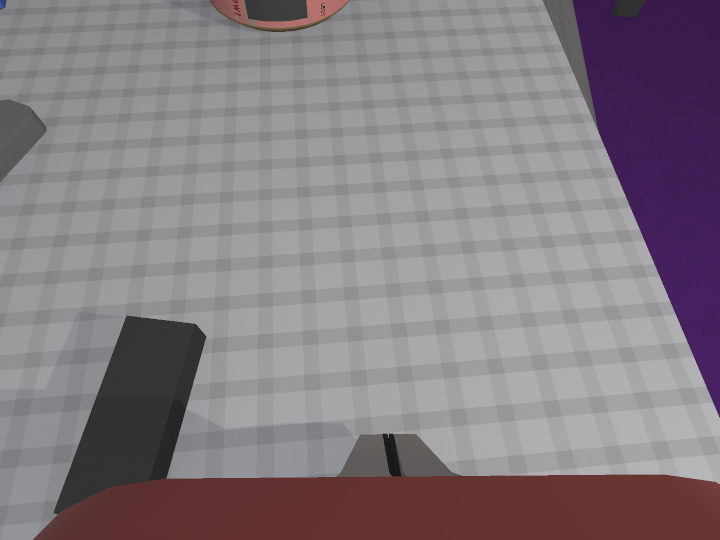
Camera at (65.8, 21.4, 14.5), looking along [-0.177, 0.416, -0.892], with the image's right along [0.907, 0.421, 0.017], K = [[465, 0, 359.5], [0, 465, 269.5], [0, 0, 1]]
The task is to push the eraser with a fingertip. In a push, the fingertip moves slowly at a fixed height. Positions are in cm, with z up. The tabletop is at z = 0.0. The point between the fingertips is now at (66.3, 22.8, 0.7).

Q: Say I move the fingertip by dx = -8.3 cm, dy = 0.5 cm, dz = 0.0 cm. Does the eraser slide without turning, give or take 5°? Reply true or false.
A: false

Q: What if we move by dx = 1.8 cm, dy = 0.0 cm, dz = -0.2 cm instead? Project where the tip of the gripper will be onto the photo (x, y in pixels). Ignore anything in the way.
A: (448, 492)

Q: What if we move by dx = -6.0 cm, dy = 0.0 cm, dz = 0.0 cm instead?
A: (201, 369)

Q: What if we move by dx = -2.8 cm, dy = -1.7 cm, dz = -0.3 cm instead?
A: (270, 475)

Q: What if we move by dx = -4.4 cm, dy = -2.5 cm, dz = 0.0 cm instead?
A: (200, 476)

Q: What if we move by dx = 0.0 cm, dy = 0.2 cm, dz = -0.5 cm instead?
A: (388, 456)
